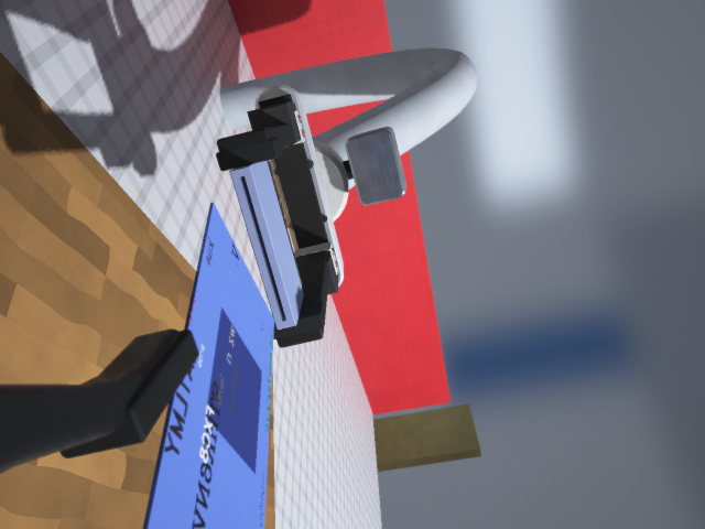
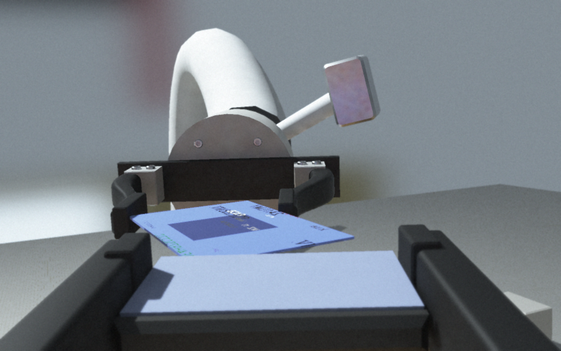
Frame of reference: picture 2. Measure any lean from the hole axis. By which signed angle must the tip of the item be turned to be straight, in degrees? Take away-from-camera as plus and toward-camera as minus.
+6°
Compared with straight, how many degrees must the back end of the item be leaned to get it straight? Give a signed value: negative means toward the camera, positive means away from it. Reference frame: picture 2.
-6°
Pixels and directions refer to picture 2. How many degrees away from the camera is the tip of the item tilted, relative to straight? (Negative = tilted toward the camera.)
-6°
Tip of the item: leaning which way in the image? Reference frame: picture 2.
Right
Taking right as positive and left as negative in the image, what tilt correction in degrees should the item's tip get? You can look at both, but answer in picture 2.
-28°
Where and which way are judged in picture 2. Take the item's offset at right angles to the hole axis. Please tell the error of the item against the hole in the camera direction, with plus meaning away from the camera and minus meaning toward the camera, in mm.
+2 mm
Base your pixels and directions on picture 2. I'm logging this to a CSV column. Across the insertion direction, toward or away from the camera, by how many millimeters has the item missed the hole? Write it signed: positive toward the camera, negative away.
-2
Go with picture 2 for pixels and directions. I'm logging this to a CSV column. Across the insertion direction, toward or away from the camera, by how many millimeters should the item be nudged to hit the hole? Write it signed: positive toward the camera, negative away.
2
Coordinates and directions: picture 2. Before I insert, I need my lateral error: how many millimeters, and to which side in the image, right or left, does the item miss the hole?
1 mm, right
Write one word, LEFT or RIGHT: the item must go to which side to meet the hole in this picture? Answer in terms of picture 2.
LEFT
